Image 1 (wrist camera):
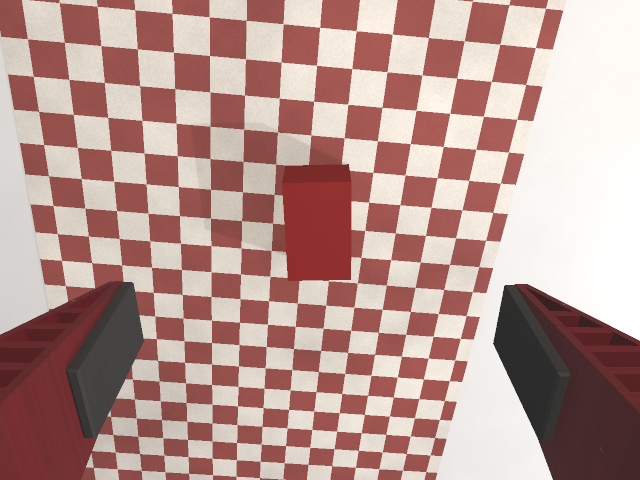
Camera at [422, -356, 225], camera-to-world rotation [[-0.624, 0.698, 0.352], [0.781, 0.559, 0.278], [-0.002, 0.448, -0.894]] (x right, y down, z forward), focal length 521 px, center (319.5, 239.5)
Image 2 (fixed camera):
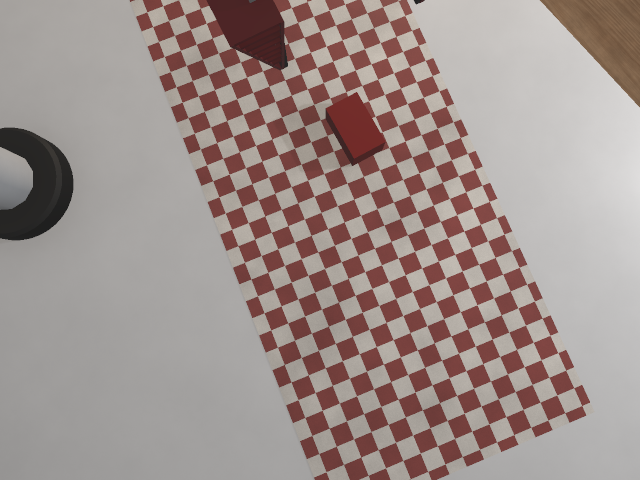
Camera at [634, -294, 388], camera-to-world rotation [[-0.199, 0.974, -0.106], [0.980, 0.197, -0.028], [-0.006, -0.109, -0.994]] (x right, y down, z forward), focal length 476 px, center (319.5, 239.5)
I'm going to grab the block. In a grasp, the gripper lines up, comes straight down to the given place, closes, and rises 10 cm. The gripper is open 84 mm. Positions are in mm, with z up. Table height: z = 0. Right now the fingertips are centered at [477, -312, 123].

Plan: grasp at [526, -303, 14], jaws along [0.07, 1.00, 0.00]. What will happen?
It slips out as the fingers close.
